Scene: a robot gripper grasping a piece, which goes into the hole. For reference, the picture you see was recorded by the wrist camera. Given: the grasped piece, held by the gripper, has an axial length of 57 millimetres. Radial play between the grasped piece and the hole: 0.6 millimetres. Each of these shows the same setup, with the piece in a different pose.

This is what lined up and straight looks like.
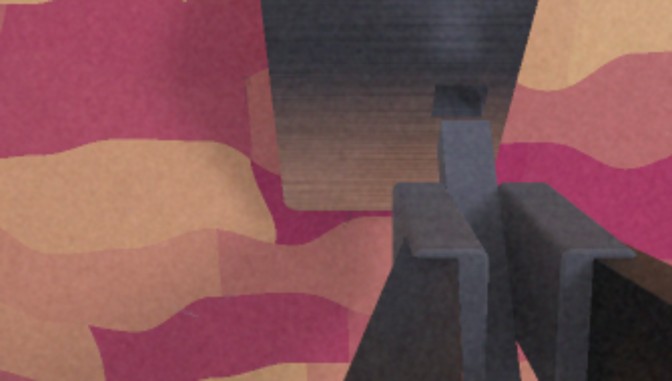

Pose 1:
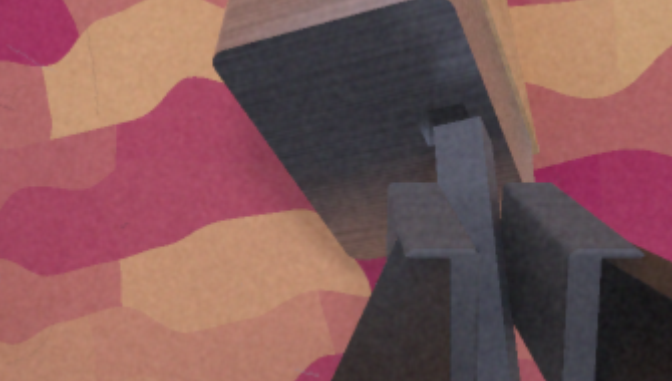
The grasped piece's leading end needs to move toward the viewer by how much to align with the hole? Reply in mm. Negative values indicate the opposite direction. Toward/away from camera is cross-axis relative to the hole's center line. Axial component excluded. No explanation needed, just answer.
-2.9

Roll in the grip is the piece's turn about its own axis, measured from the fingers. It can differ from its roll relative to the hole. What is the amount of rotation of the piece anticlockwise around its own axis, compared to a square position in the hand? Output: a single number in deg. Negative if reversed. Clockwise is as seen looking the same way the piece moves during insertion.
22

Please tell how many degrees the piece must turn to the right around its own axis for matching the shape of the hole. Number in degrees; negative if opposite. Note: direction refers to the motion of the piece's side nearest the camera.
-1

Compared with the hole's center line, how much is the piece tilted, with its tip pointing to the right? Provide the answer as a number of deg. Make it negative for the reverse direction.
-4
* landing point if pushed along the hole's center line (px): (462, 114)

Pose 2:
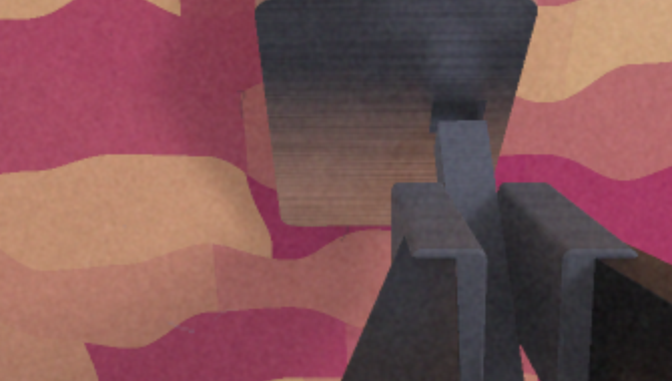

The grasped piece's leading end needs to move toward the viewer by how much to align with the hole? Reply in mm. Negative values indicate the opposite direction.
-0.2

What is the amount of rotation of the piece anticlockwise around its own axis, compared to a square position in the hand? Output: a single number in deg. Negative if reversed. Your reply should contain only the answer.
0

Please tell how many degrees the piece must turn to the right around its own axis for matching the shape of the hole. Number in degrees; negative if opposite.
0

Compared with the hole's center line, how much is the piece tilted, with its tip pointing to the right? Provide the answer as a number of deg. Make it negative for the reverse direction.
-1
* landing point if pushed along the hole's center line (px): (457, 116)
